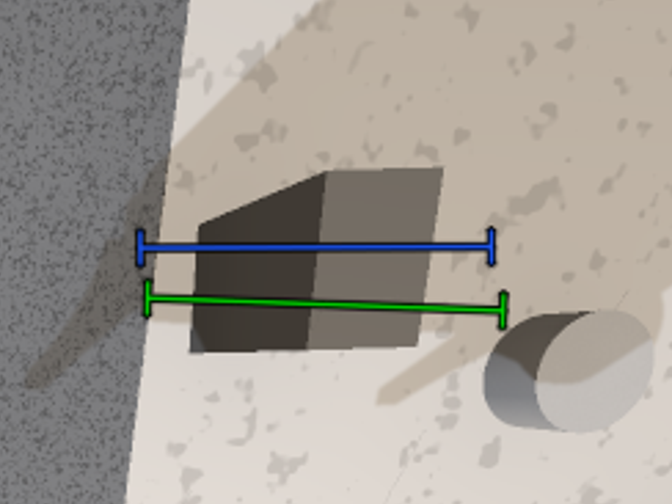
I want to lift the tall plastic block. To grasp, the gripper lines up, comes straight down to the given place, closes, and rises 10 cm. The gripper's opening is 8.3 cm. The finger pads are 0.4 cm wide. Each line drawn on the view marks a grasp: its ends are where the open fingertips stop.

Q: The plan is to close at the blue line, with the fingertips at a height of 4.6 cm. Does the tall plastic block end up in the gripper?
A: Yes
